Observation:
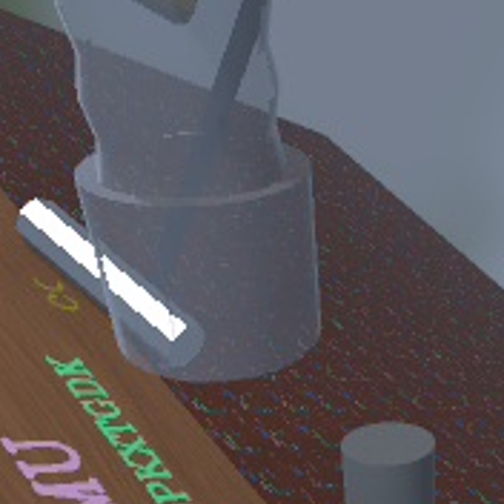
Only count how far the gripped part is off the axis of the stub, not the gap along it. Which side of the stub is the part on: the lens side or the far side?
the far side

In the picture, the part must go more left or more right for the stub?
More right

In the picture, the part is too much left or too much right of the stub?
Too much left

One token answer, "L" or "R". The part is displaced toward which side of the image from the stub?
L

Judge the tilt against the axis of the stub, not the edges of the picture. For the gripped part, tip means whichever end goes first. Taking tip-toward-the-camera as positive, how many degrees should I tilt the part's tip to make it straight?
8 degrees

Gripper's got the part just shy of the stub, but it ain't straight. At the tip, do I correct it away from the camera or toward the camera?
Toward

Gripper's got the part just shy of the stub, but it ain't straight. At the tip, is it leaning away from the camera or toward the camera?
Away
